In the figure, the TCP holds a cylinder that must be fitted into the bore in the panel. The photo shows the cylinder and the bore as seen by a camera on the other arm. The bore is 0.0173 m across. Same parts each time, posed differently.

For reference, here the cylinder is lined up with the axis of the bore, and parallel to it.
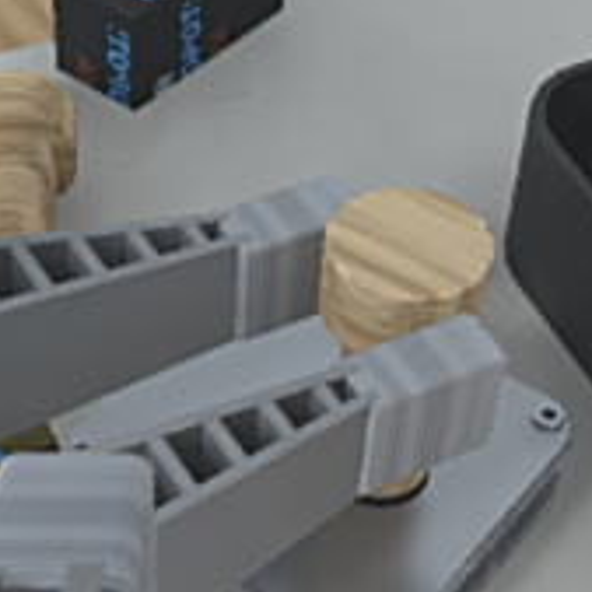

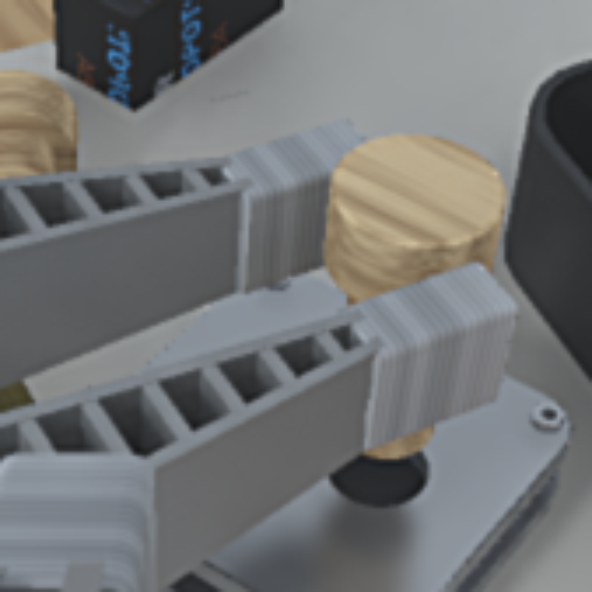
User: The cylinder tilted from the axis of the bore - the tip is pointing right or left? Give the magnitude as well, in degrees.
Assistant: 0 degrees
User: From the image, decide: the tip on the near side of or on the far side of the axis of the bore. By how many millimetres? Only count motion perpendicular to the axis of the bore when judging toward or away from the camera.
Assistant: near side, 1.6 mm
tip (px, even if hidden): [383, 424]

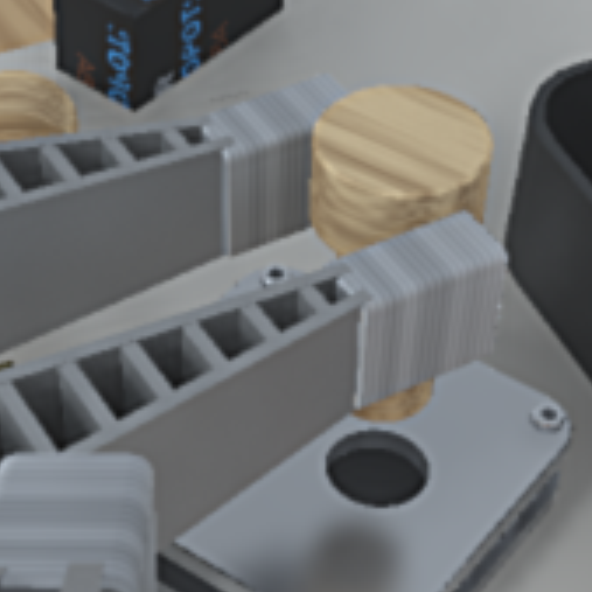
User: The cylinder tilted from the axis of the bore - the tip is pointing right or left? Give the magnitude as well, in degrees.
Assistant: right, 2 degrees
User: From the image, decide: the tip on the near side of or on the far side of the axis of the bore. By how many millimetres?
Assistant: near side, 2.0 mm
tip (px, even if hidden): [380, 388]

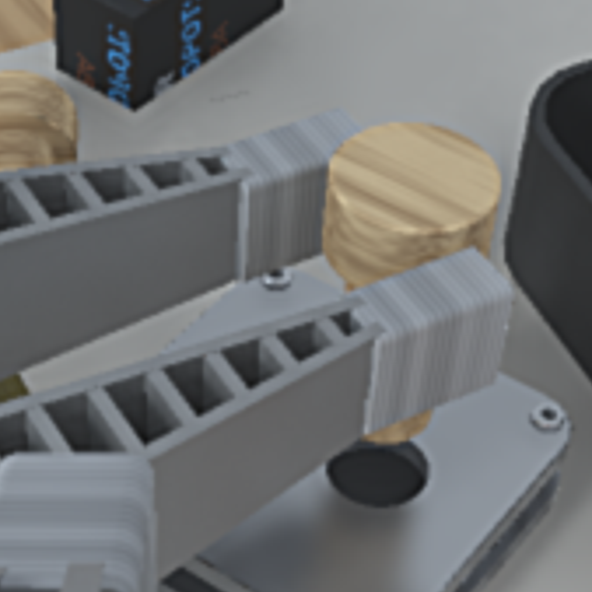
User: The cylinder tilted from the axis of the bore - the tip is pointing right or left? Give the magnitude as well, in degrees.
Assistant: 0 degrees
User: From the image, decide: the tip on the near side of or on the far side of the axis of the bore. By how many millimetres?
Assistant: far side, 2.8 mm
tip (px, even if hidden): [381, 410]

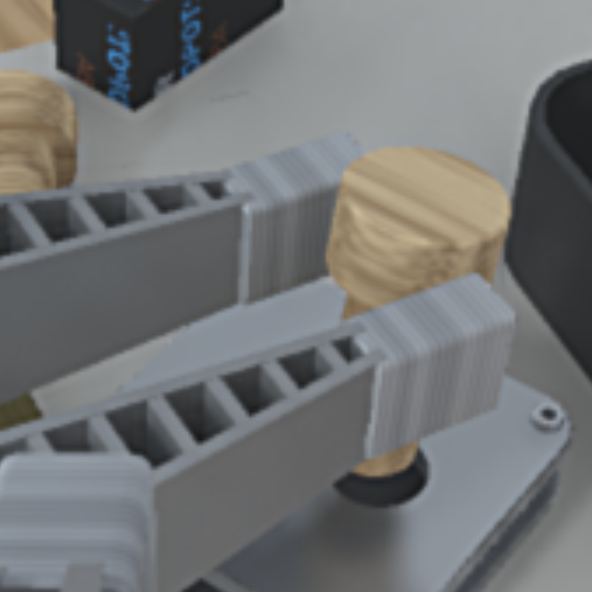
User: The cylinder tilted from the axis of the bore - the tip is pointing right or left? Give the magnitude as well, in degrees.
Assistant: left, 5 degrees
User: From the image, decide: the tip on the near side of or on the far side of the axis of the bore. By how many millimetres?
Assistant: near side, 4.1 mm
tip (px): [365, 445]

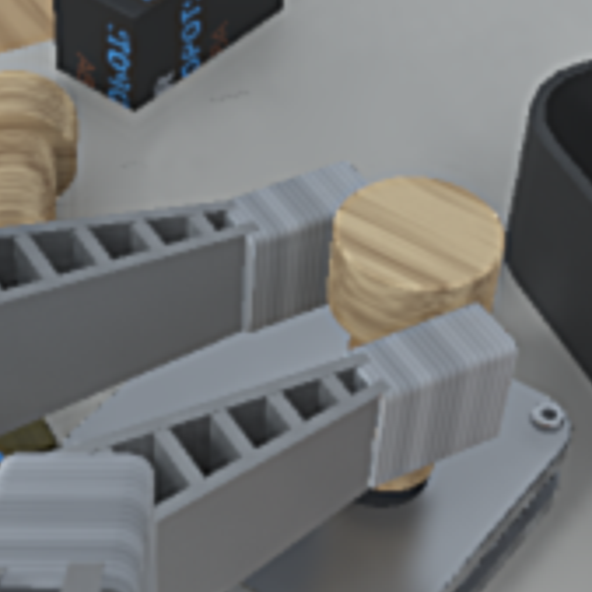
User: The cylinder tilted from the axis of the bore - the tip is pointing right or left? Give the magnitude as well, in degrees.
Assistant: 0 degrees
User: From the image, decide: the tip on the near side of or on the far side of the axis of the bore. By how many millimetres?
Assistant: near side, 1.4 mm
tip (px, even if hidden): [385, 456]

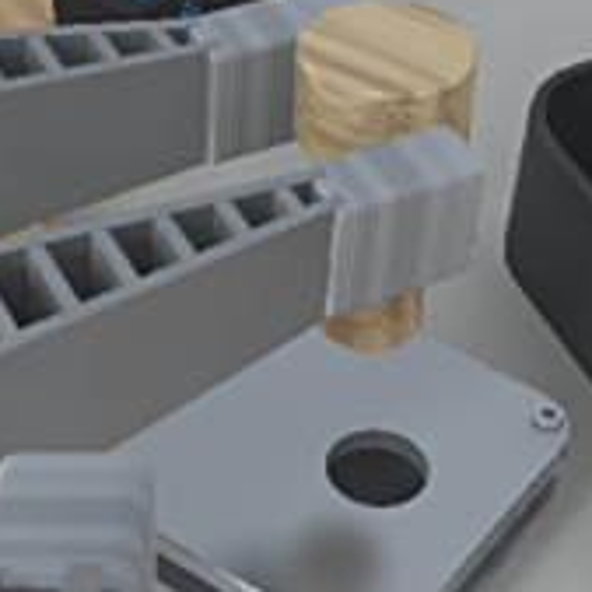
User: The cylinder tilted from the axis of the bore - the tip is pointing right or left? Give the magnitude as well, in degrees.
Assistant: right, 3 degrees
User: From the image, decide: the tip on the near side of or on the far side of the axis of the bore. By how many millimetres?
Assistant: far side, 4.0 mm
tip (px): [369, 321]

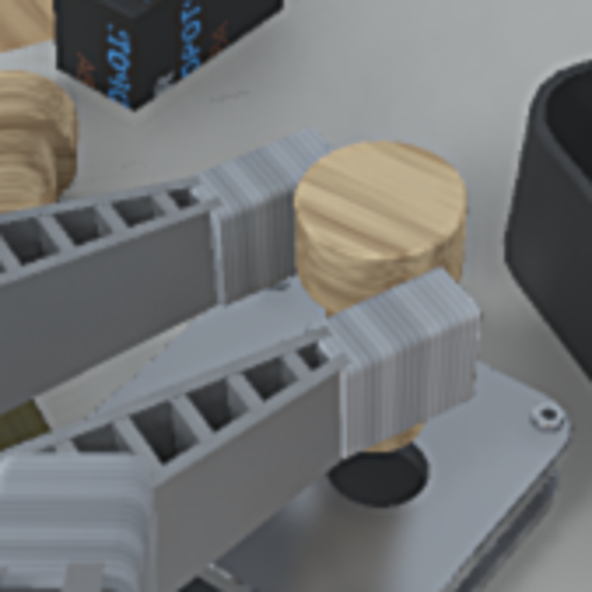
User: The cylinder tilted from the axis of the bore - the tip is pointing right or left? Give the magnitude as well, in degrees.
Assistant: right, 4 degrees
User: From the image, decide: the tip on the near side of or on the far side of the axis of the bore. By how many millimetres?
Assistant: far side, 3.5 mm
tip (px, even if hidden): [376, 417]
